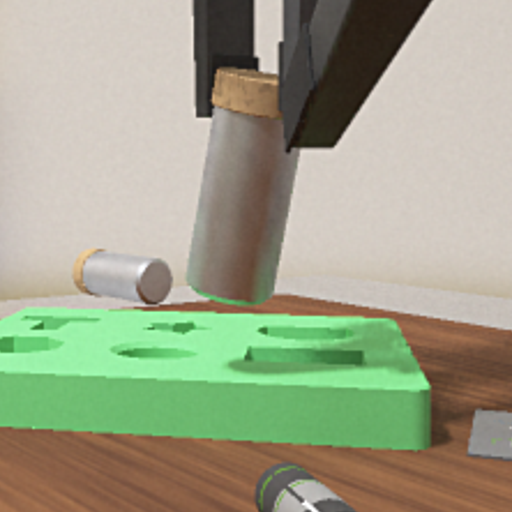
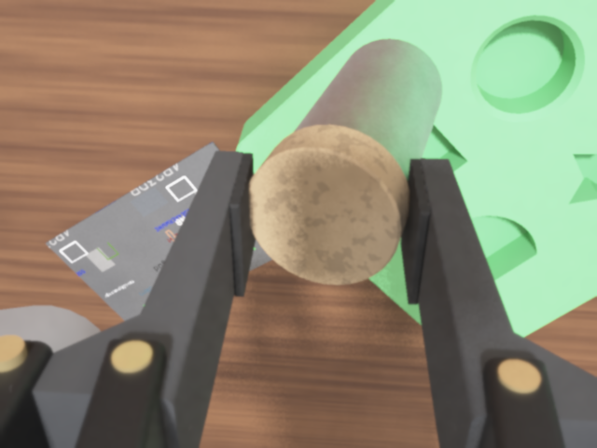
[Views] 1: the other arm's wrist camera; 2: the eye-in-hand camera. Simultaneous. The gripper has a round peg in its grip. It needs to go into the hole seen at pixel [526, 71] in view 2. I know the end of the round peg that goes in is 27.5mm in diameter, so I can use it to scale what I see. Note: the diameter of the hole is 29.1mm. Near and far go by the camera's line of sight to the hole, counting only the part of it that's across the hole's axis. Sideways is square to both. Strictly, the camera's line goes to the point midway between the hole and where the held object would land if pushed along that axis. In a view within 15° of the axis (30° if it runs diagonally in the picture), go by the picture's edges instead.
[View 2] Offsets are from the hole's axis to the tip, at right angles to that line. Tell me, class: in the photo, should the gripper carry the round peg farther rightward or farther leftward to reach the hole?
It should carry it farther rightward.
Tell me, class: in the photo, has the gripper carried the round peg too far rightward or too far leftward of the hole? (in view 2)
It has carried it too far leftward.
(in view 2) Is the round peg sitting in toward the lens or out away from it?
in
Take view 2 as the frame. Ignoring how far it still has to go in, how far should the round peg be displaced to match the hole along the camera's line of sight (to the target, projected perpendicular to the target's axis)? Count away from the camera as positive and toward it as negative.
+23.3 mm
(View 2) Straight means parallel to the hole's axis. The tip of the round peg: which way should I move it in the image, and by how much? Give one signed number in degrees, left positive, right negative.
13°
